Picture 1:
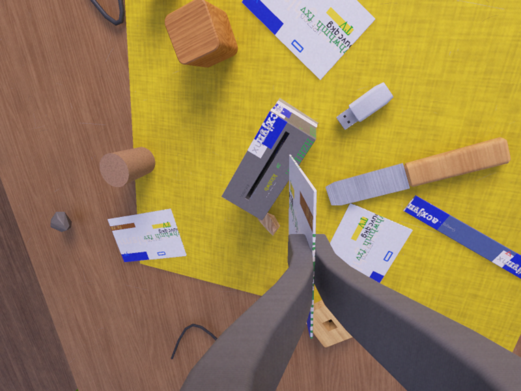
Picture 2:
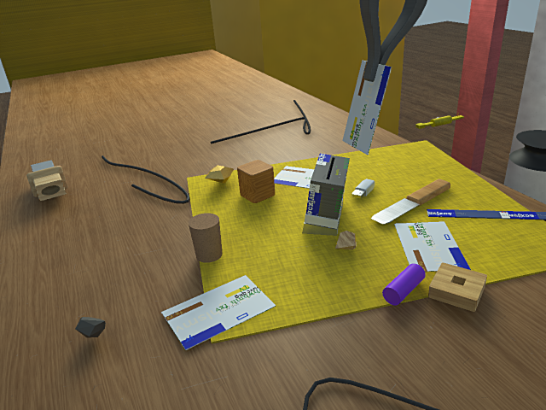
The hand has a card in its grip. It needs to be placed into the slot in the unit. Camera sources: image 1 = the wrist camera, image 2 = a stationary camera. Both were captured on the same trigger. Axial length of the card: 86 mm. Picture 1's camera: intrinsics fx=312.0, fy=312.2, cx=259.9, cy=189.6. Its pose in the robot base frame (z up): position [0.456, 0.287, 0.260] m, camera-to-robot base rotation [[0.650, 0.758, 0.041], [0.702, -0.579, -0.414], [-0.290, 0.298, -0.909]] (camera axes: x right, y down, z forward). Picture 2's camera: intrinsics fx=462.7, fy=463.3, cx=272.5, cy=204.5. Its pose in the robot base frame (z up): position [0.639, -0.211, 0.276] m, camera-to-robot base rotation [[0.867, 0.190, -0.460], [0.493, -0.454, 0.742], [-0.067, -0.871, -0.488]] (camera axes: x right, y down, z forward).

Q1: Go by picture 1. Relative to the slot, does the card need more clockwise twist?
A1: Yes.
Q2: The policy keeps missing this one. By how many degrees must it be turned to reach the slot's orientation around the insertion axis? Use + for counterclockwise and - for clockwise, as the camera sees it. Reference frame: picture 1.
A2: -31°
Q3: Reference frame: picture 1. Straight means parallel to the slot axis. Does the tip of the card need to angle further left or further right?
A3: Further right
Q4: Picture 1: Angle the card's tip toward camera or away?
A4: toward
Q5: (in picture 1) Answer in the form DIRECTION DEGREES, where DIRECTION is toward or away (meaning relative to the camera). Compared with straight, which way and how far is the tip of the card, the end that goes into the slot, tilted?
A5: away 11
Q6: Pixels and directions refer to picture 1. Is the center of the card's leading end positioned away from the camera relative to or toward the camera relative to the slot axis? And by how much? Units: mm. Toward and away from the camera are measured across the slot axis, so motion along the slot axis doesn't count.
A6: Away, 5 mm
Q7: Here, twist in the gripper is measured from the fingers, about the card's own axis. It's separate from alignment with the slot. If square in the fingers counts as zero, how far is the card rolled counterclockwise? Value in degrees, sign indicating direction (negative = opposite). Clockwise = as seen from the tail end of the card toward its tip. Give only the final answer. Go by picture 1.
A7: 1
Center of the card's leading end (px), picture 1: [289, 199]
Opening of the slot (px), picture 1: [266, 167]
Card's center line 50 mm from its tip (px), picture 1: [300, 230]
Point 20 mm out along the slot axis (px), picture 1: [261, 177]
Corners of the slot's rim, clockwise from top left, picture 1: [285, 131], [289, 133], [248, 200], [245, 198]
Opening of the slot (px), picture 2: [330, 167]
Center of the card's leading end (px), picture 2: [354, 147]
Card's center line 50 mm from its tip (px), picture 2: [366, 99]
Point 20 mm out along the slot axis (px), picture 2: [333, 151]
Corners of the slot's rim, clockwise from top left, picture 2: [332, 157], [335, 157], [329, 179], [326, 179]
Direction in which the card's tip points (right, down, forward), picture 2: [-0.19, 0.92, 0.34]
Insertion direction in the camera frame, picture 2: [-0.08, 0.85, 0.52]
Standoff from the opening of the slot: 27 mm
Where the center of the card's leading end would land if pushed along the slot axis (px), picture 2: [350, 171]
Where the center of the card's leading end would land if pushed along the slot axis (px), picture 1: [292, 183]
